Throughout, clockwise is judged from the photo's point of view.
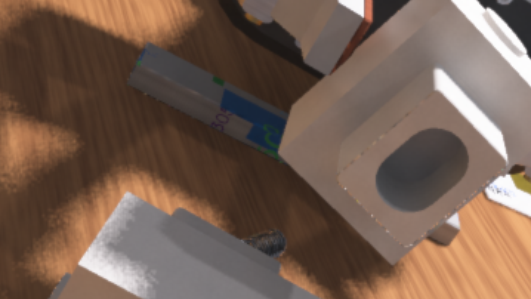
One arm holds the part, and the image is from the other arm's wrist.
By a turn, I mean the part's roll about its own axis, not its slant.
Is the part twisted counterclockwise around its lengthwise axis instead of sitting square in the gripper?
No

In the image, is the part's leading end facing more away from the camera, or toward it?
Toward

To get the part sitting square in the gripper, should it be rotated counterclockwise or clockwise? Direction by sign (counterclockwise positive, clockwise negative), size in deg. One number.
+16
